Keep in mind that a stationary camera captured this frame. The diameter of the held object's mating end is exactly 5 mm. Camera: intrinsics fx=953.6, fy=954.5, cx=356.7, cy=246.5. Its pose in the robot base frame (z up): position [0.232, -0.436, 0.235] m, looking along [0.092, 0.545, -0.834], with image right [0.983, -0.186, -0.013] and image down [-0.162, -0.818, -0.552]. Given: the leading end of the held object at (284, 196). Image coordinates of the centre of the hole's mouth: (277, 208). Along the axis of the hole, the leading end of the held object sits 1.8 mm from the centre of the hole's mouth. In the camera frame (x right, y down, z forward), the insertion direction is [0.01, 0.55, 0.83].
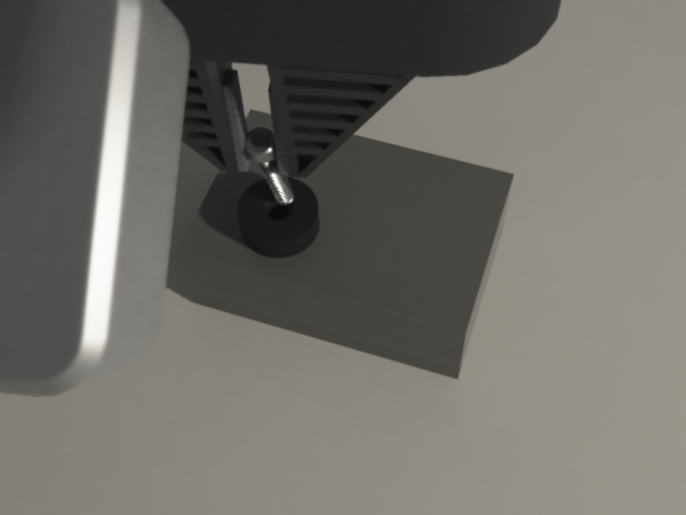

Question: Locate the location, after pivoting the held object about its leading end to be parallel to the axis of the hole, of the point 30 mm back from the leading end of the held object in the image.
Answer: (274, 119)
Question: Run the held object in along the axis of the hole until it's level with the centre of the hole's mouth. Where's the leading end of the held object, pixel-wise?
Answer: (285, 200)
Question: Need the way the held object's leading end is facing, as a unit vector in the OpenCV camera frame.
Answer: [0.11, 0.36, 0.93]
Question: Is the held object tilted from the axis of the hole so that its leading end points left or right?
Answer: right
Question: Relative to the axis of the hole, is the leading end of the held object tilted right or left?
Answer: right
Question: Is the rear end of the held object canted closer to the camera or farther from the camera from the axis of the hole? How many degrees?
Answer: closer, 11°
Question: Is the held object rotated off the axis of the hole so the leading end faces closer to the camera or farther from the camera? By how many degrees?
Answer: farther, 11°
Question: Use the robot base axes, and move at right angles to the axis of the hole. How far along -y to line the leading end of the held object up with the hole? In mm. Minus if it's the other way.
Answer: 2.0
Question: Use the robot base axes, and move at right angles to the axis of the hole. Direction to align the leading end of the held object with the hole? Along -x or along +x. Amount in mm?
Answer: -x, 2.3 mm
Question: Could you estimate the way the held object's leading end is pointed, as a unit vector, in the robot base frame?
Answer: [0.13, 0.19, -0.97]
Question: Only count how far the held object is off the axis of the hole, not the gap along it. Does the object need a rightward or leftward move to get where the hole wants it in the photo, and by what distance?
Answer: Leftward, 2.2 mm
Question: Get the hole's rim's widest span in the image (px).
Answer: 22 px
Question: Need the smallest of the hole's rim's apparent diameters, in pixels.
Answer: 18 px
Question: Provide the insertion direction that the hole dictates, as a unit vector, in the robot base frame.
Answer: [0.00, 0.00, -1.00]
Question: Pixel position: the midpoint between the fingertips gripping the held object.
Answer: (265, 165)
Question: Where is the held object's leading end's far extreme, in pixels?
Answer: (283, 188)
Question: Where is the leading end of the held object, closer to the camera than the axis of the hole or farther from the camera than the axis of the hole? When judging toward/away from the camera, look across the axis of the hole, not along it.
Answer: farther
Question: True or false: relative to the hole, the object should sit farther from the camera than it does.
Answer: False
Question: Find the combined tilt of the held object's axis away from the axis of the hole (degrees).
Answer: 13°
